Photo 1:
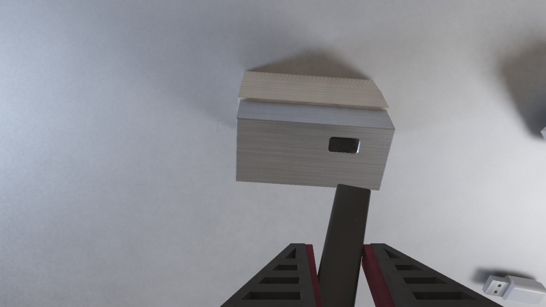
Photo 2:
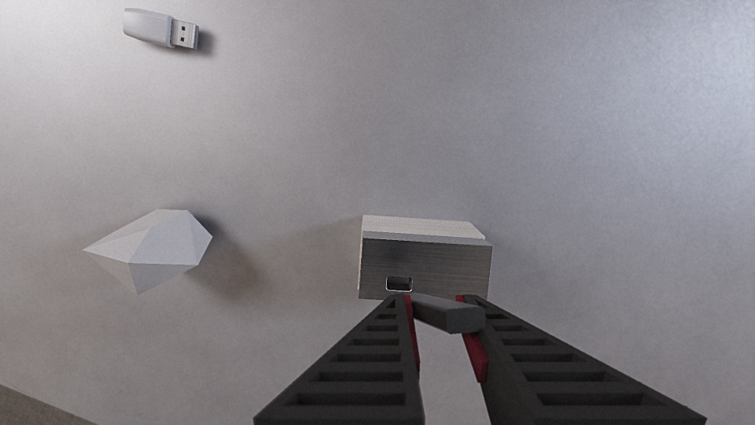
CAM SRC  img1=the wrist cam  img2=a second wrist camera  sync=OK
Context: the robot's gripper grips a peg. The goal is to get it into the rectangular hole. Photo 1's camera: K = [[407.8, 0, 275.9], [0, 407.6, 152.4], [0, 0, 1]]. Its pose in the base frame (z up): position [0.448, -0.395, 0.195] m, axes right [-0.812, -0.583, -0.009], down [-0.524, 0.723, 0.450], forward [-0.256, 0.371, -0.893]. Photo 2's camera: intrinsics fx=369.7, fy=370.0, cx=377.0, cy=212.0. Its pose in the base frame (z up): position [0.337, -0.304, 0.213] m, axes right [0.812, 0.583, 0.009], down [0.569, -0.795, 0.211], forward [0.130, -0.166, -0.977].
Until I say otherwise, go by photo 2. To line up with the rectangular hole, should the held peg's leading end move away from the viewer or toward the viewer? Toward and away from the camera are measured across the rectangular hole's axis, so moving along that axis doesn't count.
Away

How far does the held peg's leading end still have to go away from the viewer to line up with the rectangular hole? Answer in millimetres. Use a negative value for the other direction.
1.7

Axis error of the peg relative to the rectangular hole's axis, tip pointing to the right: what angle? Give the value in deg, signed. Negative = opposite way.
-17

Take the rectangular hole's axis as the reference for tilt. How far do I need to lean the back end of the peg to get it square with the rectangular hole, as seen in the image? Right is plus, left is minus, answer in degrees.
-17°

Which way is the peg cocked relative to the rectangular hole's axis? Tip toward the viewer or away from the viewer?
Away

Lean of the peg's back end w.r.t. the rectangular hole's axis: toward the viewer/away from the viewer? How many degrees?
Toward, 11°

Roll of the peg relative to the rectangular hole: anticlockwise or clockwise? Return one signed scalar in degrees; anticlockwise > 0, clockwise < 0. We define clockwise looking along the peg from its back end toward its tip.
4

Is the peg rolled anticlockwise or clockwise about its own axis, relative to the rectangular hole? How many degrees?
Anticlockwise, 4°
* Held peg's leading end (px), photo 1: (353, 192)
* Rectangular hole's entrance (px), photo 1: (343, 145)
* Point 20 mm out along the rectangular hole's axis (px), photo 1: (350, 174)
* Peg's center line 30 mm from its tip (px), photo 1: (338, 272)
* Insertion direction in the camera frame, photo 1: [0.02, -0.53, 0.85]
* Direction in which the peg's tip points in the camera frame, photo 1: [0.26, -0.70, 0.66]
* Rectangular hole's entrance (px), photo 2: (399, 283)
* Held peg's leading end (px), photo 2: (404, 301)
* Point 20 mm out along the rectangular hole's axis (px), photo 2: (402, 298)
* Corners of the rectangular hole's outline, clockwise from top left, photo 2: (387, 275), (412, 277), (411, 291), (386, 289)
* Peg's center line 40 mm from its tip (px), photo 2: (451, 315)
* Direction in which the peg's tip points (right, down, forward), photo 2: [-0.26, 0.13, 0.96]
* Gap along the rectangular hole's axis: 27.8 mm
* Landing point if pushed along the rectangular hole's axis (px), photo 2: (399, 280)
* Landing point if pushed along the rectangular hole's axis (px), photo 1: (343, 149)

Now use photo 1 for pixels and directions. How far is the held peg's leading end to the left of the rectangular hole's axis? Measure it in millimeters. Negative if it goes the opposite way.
0.6

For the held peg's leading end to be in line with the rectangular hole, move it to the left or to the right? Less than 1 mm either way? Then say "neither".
neither
